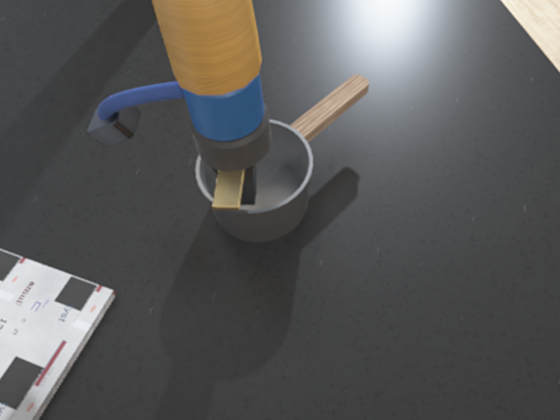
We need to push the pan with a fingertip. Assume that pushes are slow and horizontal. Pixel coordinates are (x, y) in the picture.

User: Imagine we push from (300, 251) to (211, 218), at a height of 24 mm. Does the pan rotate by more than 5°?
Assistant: Yes.
